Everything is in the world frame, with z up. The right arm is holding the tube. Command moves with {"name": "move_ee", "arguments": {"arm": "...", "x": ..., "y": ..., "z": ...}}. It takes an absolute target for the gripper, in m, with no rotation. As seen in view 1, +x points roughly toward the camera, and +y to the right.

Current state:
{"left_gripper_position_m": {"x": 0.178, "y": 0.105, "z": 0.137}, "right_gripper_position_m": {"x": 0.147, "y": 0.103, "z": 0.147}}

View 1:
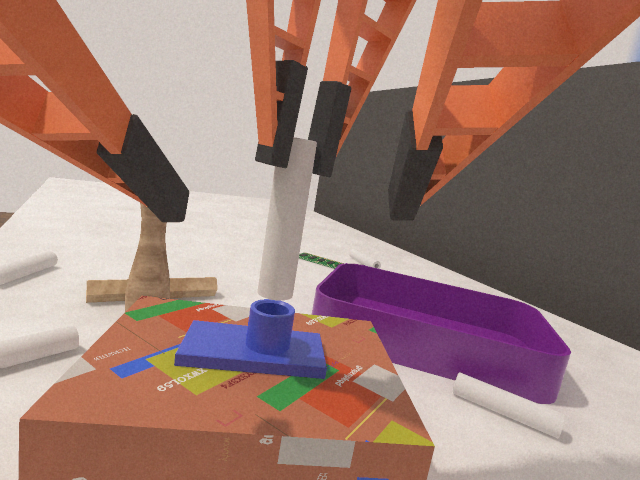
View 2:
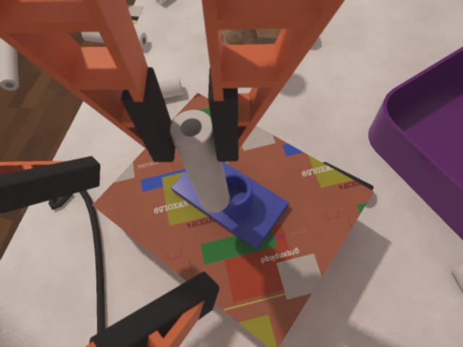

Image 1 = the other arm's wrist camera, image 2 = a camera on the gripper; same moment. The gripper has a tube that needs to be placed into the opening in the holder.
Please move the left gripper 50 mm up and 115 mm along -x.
{"name": "move_ee", "arguments": {"arm": "left", "x": 0.063, "y": 0.105, "z": 0.187}}

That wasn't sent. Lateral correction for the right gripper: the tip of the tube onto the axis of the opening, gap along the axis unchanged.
{"name": "move_ee", "arguments": {"arm": "right", "x": 0.134, "y": 0.102, "z": 0.147}}
